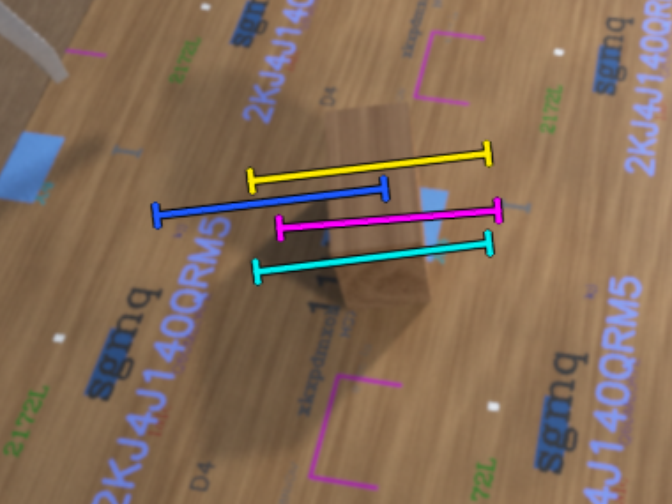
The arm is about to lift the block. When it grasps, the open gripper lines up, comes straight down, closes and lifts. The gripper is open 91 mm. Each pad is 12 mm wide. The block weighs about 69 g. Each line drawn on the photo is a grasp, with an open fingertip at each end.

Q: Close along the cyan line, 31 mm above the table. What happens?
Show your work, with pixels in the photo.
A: Open fingertips: (256, 271) and (489, 243)
Way in: clear.
The fingers overlap it by 20 mm from their tips.
Width at the pads: 34 mm
Once gripped, the pads press on it head-on.
Weight: about 69 g
Center of mass: (378, 206), 26 mm horizontally from the middle of where it's gripped
The pads can hold that.
Answer: It's held firmly, and lifts cleanly.
